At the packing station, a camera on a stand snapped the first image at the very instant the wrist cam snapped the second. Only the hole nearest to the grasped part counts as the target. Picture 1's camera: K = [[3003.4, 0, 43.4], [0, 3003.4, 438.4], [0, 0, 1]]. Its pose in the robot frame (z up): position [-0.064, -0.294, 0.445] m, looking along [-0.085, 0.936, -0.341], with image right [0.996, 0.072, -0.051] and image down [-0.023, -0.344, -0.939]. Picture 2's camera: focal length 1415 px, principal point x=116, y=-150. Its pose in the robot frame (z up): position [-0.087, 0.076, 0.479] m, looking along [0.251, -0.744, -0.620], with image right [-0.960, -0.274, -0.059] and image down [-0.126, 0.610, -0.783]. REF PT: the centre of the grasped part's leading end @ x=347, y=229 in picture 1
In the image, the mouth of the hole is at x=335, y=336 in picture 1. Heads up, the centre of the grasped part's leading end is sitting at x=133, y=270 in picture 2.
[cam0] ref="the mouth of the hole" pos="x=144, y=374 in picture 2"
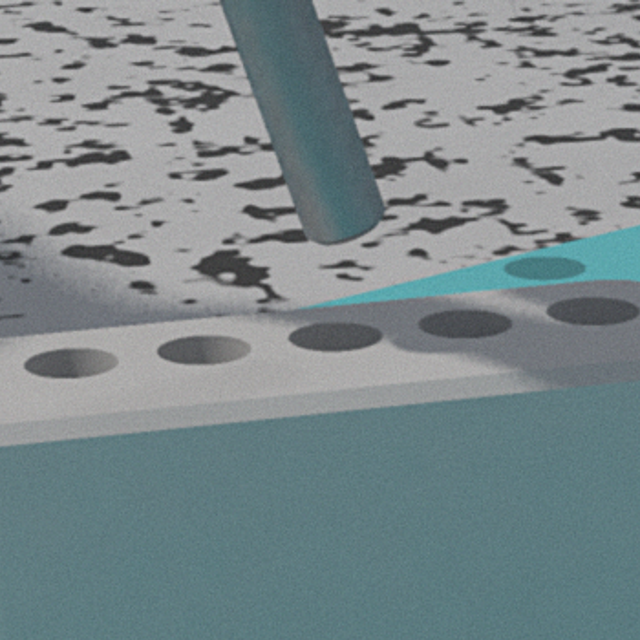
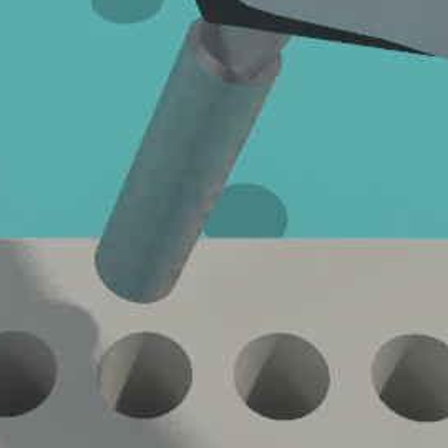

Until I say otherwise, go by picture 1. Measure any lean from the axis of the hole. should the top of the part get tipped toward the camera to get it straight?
no
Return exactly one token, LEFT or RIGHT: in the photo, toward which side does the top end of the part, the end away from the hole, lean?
LEFT
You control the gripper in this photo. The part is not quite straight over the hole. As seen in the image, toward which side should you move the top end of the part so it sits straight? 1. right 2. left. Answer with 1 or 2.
1
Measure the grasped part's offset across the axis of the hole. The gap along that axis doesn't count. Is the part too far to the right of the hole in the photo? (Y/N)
Y
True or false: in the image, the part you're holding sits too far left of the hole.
False
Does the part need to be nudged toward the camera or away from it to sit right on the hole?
Away from it
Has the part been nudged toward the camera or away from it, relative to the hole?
Toward it
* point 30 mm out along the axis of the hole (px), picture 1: x=330, y=50
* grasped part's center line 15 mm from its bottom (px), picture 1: x=299, y=95
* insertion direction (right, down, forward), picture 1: [0.05, 0.94, 0.34]
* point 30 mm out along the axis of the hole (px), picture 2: x=129, y=186
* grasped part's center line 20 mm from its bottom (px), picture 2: x=193, y=139
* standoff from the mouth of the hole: 12.4 mm
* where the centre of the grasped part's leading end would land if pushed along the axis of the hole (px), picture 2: x=140, y=342
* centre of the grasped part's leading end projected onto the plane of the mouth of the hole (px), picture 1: x=349, y=346
